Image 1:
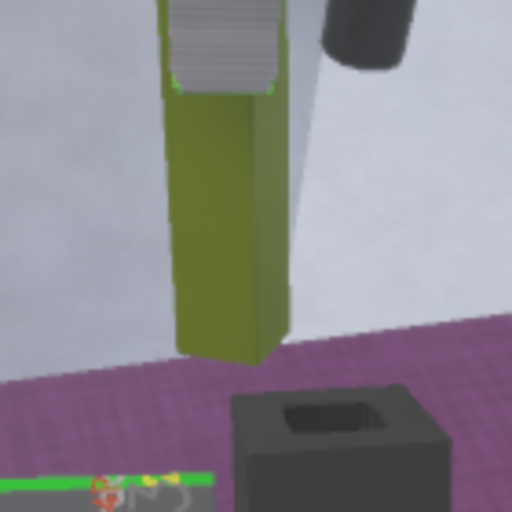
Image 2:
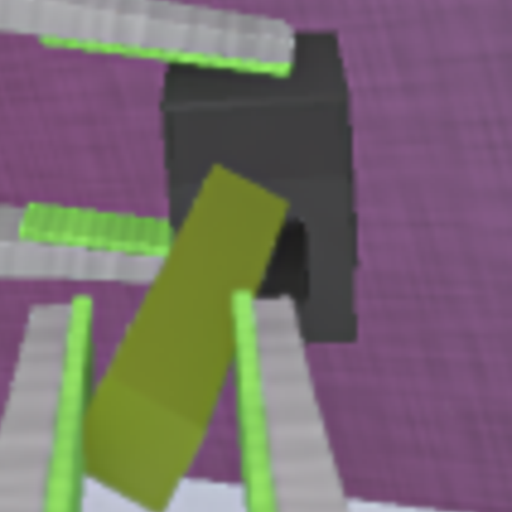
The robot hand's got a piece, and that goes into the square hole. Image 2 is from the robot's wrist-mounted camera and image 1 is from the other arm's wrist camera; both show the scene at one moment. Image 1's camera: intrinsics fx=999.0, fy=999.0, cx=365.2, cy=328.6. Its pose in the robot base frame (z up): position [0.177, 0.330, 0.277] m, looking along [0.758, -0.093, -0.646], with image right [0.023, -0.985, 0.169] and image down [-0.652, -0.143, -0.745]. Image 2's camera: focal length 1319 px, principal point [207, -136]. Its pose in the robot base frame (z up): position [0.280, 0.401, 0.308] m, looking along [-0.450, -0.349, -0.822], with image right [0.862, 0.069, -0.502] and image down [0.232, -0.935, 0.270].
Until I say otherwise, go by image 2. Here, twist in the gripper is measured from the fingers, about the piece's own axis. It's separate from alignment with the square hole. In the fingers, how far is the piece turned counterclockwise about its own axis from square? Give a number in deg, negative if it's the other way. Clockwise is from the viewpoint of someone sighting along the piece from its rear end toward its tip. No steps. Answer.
-25.6
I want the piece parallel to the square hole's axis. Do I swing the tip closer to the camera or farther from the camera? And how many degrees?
closer, 0.3°
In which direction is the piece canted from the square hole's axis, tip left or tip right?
right
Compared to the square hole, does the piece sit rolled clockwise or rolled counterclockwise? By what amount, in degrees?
clockwise, 28.6°
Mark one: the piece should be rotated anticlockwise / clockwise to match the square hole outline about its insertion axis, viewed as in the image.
anticlockwise
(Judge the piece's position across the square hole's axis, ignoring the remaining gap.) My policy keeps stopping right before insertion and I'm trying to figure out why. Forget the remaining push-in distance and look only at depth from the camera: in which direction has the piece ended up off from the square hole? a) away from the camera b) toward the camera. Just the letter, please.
b
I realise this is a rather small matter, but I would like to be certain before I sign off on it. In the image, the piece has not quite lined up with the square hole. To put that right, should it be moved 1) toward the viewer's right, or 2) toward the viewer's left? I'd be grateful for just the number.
1
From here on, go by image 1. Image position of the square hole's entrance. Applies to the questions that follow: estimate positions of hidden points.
[333, 415]
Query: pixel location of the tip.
[234, 341]
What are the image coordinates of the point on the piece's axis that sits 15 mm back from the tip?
[229, 162]
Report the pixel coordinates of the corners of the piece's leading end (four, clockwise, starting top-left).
[174, 353], [213, 319], [291, 331], [258, 366]
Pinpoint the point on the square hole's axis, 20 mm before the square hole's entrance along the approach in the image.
[332, 185]
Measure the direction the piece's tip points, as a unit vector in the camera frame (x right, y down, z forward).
[-0.02, 0.91, 0.41]
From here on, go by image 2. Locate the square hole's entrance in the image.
[263, 264]
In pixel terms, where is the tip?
[235, 217]
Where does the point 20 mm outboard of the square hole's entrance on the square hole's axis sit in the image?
[267, 390]
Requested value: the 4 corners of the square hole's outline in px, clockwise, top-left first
[216, 225], [304, 220], [310, 302], [222, 307]
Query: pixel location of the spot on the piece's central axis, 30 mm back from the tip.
[143, 424]
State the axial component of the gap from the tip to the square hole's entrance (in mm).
8 mm
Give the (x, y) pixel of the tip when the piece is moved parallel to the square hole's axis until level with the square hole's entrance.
[235, 179]
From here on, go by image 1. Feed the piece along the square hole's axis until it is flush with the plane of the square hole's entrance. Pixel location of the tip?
[237, 429]
